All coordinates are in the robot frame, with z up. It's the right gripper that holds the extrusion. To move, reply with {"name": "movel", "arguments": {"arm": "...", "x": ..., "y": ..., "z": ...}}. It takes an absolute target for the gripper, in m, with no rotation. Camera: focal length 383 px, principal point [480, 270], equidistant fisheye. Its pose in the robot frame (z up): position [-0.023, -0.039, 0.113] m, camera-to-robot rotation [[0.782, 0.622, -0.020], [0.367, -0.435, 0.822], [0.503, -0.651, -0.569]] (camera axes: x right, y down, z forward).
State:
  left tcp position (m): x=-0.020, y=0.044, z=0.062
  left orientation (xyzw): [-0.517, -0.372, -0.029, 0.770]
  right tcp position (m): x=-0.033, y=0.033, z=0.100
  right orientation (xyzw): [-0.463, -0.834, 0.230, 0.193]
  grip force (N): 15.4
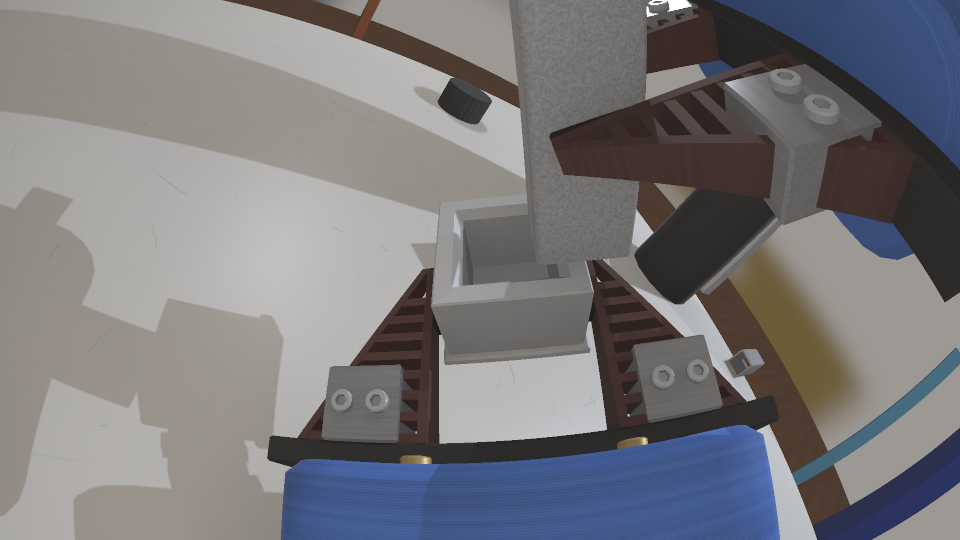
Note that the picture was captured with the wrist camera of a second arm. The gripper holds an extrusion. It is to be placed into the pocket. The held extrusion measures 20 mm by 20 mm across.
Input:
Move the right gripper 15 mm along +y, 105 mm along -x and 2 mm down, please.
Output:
{"name": "movel", "arguments": {"arm": "right", "x": -0.138, "y": 0.048, "z": 0.098}}
